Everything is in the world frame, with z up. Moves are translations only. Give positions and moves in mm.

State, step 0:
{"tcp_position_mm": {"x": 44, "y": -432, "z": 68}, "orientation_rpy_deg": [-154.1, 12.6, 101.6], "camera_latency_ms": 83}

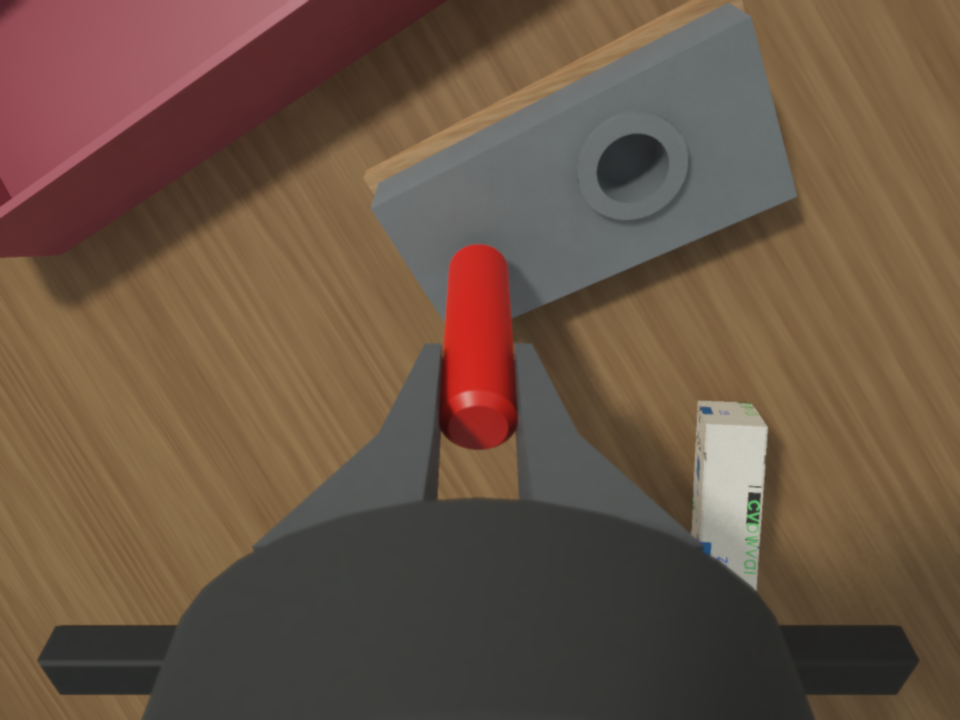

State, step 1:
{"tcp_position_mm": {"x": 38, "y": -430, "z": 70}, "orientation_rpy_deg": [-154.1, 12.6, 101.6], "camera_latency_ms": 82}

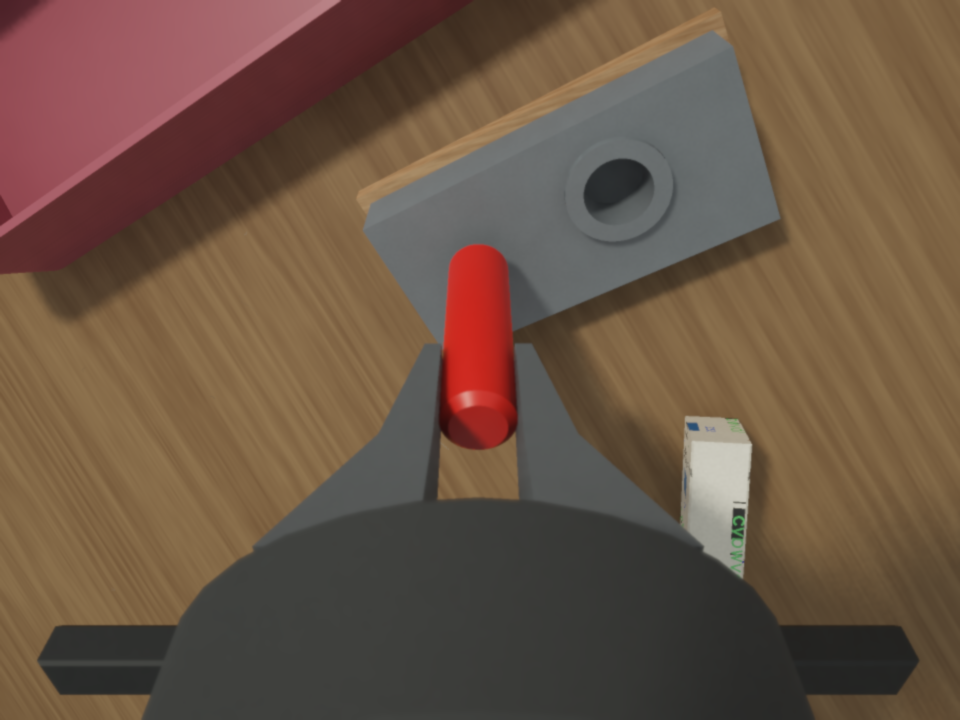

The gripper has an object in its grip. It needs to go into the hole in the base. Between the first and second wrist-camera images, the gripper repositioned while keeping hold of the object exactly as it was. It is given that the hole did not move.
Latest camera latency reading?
82 ms
